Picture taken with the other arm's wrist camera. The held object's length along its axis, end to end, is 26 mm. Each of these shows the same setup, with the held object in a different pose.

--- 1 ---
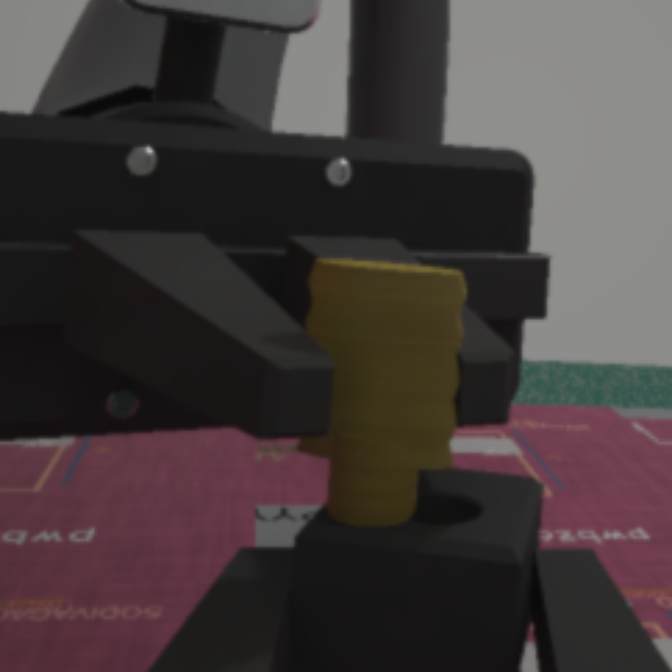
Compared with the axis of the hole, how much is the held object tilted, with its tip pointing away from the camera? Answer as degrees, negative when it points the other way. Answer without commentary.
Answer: 0.0
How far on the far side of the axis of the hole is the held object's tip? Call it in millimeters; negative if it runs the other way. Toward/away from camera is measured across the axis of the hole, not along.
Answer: -2.5
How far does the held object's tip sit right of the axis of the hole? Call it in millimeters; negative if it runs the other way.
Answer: -7.1
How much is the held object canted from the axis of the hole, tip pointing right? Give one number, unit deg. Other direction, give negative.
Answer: 0.0
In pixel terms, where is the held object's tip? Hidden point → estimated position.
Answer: [370, 510]
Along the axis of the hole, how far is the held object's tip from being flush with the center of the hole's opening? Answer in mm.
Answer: 0.1 mm

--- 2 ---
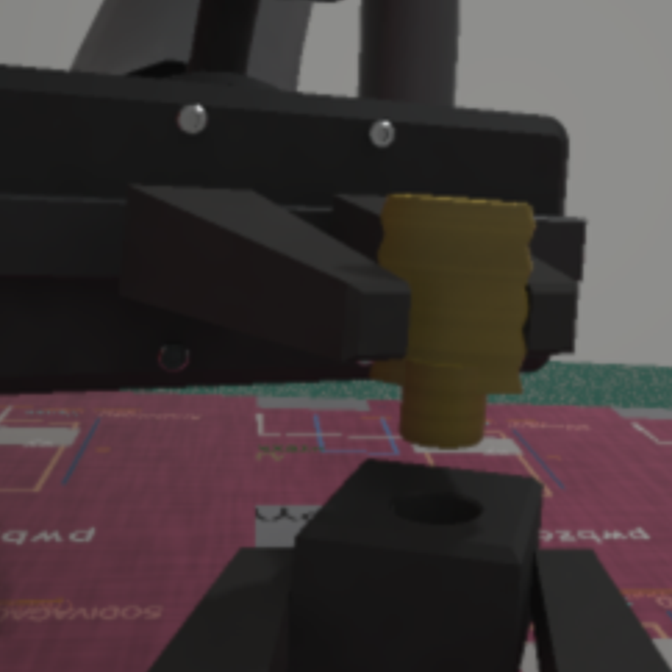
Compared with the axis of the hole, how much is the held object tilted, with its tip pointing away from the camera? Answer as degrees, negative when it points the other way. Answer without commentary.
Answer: 0.0
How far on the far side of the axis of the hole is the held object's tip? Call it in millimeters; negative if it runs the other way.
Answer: 0.0
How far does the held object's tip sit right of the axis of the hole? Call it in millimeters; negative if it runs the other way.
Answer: 0.0
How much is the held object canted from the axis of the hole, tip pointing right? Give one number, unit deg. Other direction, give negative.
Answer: 0.0
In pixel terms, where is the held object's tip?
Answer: [441, 437]
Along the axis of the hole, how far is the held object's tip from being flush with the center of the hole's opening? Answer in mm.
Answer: 7.7 mm

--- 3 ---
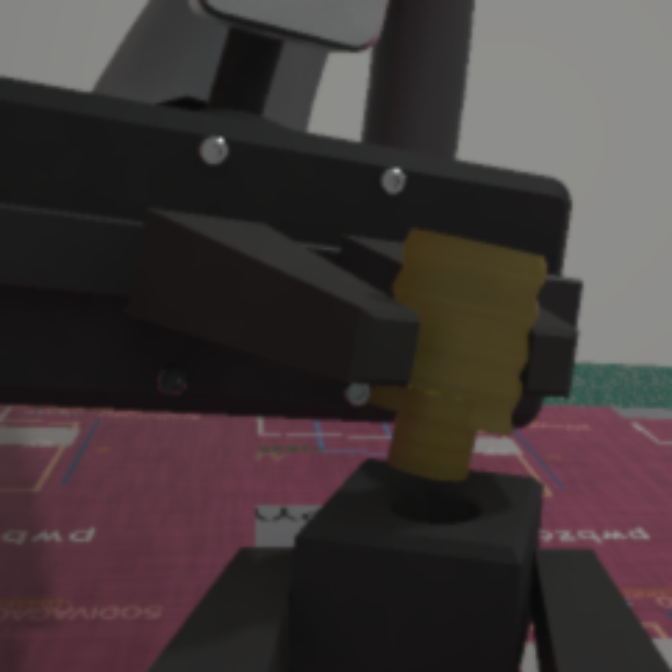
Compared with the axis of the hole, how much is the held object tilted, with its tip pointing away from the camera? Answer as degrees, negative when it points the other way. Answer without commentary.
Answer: -7.6
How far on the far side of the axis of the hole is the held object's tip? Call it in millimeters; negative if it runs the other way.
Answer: 3.3
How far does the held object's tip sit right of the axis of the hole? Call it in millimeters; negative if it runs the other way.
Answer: -1.4
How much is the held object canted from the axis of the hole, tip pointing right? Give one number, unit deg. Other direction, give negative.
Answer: -8.8
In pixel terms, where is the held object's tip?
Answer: [426, 469]
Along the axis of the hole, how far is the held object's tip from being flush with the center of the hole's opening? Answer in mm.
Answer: 3.0 mm

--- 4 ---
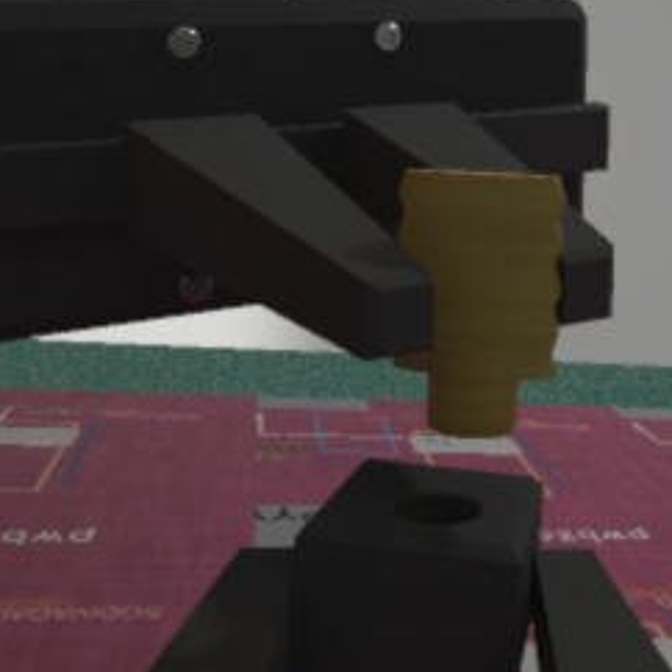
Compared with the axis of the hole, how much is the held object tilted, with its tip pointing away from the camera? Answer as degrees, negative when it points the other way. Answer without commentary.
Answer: 1.5
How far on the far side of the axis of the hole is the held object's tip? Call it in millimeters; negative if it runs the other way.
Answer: -6.6
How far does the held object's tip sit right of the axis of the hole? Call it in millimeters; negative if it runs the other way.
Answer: 3.2
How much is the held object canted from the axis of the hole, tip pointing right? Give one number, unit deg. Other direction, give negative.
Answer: 1.7
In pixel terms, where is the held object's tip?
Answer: [471, 425]
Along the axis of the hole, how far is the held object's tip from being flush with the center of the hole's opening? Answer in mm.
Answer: 11.0 mm

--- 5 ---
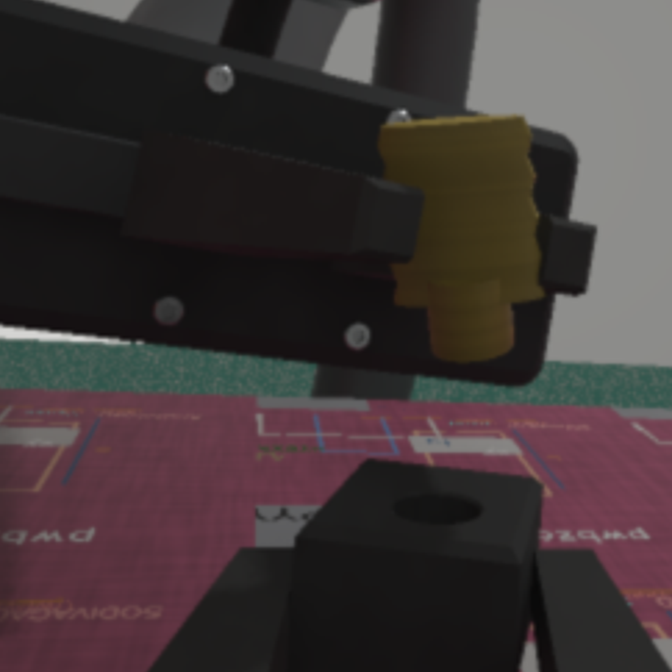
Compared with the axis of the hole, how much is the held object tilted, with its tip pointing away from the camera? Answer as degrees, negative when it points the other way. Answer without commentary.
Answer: 8.7
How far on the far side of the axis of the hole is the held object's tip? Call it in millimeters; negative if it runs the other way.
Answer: 3.8
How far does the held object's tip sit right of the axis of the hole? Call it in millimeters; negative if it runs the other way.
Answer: 2.9
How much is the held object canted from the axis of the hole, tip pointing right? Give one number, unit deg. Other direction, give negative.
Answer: 9.2
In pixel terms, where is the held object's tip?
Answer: [473, 347]
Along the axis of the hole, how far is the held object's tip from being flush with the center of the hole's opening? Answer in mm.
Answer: 17.1 mm

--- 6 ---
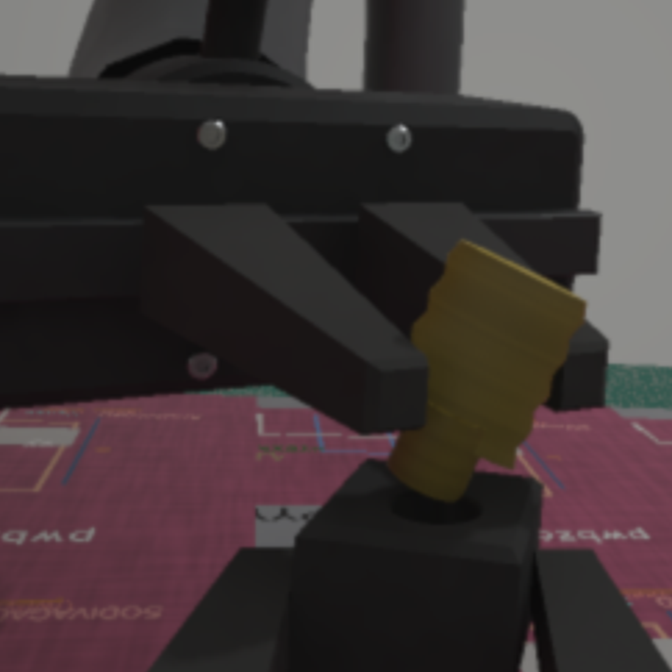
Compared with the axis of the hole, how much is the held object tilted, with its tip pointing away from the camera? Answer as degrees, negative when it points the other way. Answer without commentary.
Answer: -0.2
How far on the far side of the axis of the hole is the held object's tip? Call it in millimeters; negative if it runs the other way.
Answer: 3.3
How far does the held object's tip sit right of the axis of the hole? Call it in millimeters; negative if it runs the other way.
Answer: -1.7
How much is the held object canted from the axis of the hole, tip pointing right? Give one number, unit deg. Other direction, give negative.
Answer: -21.7
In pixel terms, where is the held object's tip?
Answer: [423, 479]
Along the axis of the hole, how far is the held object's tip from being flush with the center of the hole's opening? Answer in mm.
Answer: 1.8 mm
